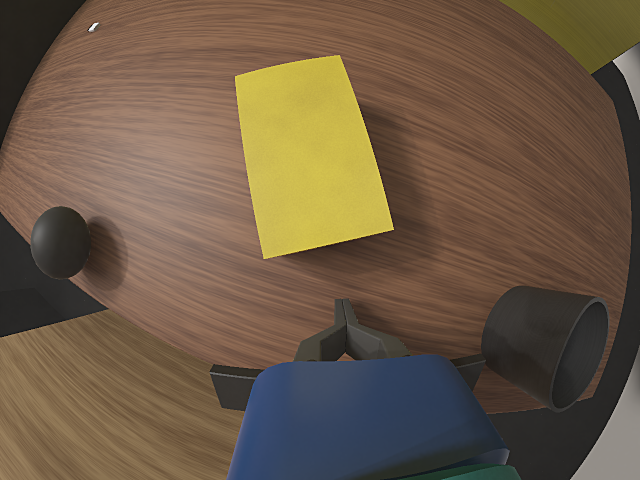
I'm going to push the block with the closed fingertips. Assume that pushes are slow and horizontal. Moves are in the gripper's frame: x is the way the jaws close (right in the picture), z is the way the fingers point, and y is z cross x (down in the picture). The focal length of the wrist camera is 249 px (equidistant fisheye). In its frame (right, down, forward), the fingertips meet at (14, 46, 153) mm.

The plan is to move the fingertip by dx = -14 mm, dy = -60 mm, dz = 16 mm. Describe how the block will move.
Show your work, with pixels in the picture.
The push goes from (341, 312) to (319, 214).
In the picture, it goes mostly up.
The center of mass is at (307, 156). Projected to the push's height, it's at (308, 164).
The push's line passes through the center of mass.
Pushing up, through the center of mass, slides it with almost no turn.
Answer: It slides along with almost no turn.
